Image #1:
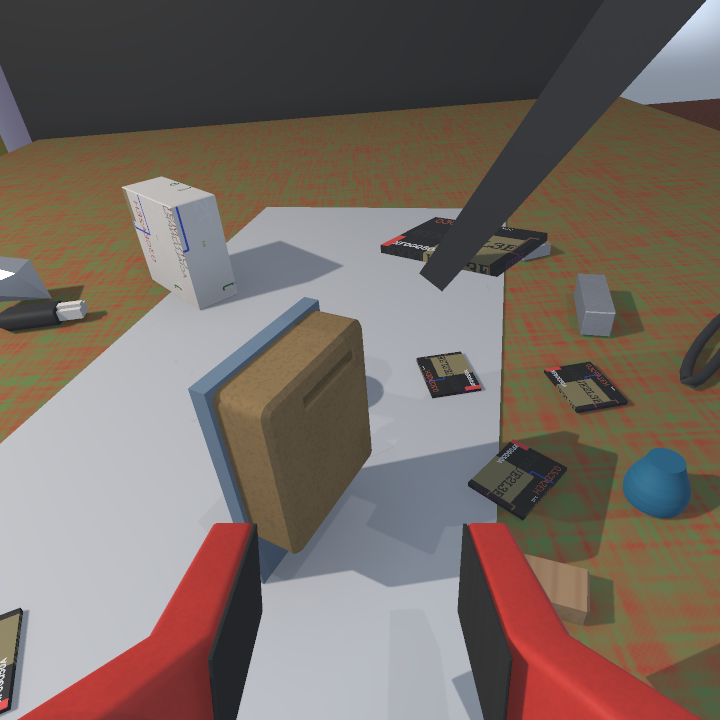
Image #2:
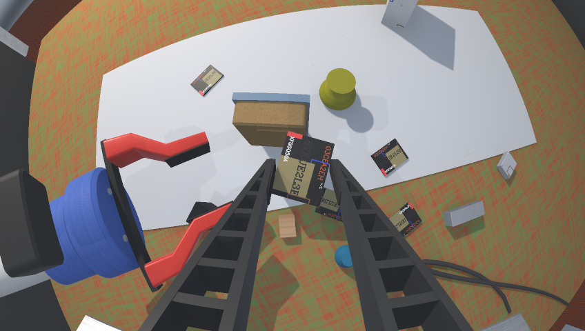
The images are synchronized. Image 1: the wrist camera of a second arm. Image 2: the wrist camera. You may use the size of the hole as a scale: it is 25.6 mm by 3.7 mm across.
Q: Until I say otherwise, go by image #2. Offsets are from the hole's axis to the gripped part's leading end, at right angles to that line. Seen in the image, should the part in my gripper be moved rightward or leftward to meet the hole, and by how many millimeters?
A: Leftward, 20.8 mm
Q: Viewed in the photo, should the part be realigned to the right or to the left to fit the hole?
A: Left
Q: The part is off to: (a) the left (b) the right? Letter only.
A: b
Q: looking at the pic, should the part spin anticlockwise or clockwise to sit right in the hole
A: anticlockwise
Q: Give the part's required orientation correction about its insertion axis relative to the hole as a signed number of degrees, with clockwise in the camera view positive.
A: -1.6°
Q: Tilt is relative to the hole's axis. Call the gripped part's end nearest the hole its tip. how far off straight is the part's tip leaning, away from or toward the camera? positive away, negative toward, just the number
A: +2.2°
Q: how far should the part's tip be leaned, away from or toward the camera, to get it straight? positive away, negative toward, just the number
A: -2.2°
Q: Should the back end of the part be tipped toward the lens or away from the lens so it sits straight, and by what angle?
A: Away from the lens, 2.2°
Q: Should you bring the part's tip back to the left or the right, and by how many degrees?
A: The left, 11.8°
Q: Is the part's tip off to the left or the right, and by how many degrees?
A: The right, 11.8°
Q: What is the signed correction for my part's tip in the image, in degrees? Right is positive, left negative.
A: -11.8°
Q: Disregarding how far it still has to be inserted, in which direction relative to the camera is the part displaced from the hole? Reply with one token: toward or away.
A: toward
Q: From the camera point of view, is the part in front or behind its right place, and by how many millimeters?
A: In front, 36.6 mm
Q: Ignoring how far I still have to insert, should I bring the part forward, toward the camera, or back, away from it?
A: I should bring it back.
